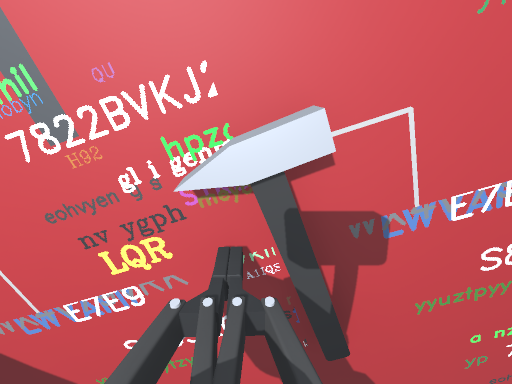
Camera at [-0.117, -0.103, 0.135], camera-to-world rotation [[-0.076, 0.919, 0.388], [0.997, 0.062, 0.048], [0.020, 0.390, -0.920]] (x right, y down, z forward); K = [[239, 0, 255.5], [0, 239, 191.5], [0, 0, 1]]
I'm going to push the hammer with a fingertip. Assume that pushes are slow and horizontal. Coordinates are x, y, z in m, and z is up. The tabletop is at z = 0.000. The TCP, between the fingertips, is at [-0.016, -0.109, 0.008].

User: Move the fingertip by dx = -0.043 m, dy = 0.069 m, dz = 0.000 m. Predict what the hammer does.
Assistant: It slides, and turns counterclockwise by about 55° (seen from above).
